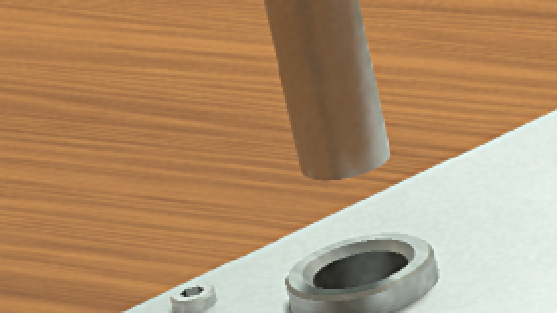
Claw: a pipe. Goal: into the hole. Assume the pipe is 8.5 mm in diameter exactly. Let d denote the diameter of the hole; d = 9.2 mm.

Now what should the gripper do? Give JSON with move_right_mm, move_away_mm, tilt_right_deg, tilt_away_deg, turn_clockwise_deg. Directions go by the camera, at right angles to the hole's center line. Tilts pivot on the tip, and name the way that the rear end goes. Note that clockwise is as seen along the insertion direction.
{"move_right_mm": -1.0, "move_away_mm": -1.2, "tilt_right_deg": -1, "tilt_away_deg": 1, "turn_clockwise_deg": 0}
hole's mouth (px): x=358, y=263
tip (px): x=345, y=161
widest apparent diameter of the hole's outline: 97 px
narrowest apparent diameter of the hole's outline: 37 px
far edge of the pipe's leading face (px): x=341, y=145
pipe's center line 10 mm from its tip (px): x=324, y=61
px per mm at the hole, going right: 10.6
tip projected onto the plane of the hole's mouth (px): x=367, y=256
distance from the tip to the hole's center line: 1.6 mm
